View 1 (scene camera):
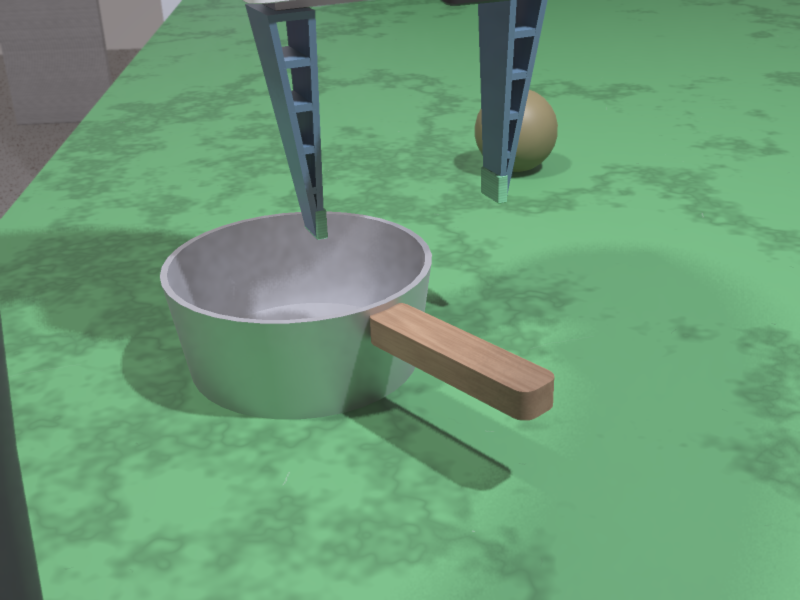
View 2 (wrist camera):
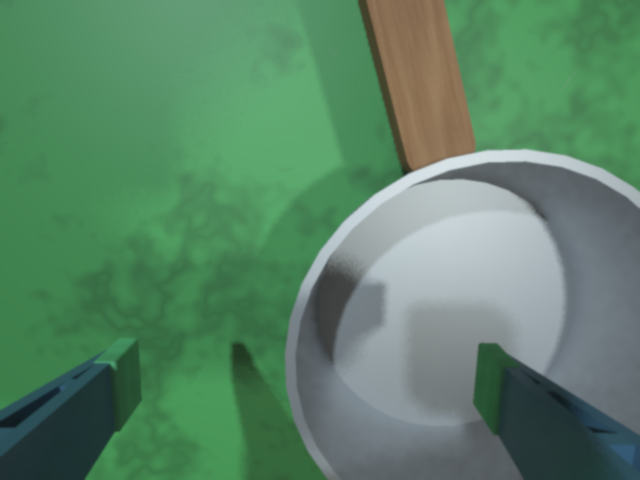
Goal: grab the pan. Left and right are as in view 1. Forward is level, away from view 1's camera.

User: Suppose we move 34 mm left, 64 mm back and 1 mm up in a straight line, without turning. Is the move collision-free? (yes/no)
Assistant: yes
